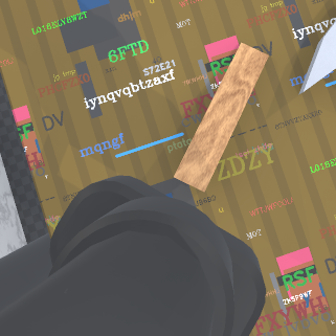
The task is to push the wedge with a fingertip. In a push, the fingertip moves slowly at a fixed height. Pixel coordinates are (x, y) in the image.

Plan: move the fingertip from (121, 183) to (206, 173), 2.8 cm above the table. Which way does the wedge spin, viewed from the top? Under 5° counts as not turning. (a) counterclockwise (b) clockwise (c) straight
a
